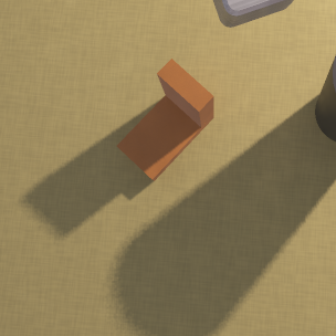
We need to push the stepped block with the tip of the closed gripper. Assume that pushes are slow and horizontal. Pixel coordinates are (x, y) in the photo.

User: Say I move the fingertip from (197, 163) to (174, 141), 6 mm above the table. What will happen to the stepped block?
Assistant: It slides, and turns clockwise by about 20° (seen from above).
